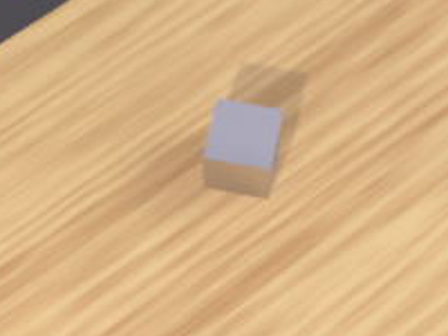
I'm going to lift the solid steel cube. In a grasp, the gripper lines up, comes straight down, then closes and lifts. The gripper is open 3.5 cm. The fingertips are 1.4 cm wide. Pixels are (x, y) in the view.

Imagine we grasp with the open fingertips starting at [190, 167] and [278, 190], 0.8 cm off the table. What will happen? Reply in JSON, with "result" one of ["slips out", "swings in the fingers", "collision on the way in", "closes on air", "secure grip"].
{"result": "secure grip"}
